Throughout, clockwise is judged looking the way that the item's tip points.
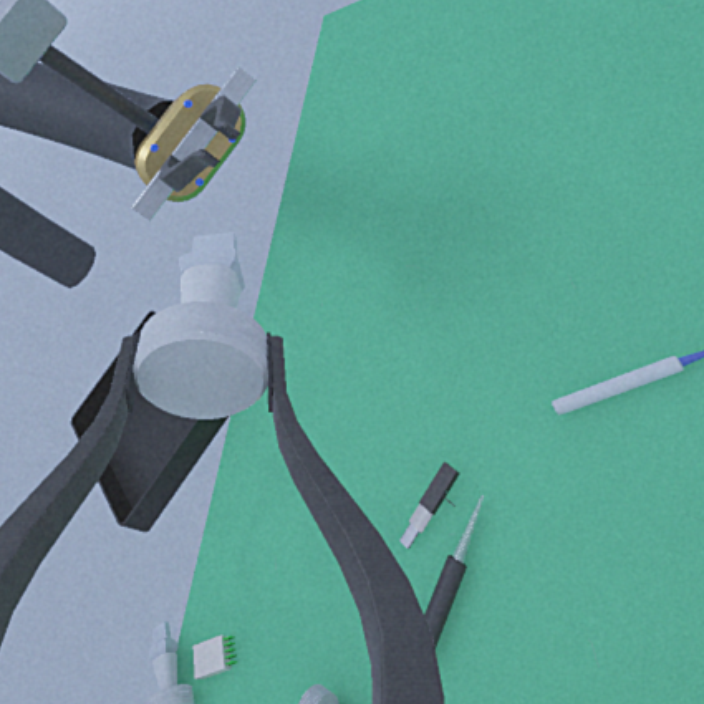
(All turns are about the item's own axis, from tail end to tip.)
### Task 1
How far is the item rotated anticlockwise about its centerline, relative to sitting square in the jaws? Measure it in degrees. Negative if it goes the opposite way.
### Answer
11
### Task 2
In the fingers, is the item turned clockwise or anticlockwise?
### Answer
Anticlockwise
